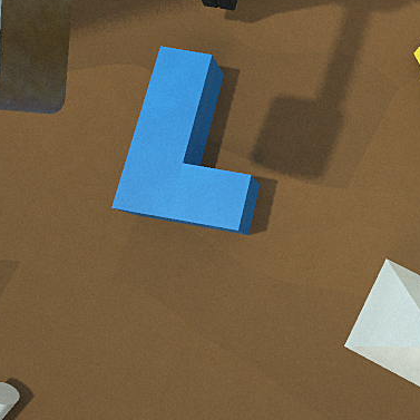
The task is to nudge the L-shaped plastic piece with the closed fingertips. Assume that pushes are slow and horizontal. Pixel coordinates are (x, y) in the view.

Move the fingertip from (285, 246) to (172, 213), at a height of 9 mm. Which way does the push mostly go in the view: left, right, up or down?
left

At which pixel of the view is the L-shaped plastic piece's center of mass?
(184, 153)

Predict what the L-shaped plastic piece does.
It slides, and turns clockwise by about 30° (seen from above).
